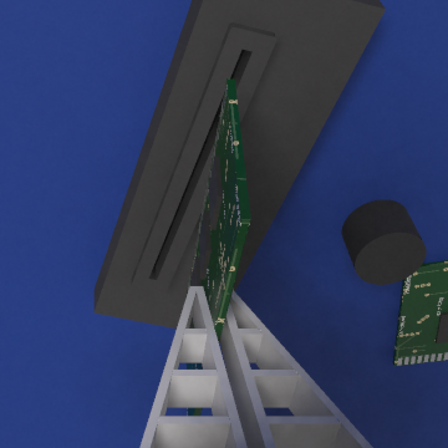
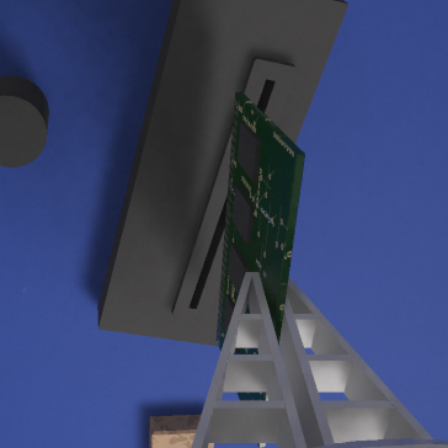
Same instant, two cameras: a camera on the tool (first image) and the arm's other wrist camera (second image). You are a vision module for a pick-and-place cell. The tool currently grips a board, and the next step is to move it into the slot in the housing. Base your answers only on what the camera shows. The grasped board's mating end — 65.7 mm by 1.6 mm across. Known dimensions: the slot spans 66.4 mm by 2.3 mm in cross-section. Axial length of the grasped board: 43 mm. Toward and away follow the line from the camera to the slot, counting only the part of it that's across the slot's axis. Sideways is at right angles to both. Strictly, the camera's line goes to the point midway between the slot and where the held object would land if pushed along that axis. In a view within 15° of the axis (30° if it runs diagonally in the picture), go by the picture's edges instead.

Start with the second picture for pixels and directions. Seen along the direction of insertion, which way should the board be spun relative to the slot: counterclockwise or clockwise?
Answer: It should be spun clockwise.

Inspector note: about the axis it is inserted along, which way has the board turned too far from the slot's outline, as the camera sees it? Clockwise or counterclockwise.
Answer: counterclockwise

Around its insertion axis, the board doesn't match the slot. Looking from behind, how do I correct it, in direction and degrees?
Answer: Clockwise by 12°

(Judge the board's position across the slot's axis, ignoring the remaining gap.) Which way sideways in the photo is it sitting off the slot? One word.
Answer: left

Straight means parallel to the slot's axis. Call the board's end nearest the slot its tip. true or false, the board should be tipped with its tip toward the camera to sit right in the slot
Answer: true

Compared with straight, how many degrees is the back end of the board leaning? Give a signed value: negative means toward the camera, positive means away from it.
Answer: -3°

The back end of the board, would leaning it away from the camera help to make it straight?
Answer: Yes

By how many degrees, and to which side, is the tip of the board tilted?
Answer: 5° to the left

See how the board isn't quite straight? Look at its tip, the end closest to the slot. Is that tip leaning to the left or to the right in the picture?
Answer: Left
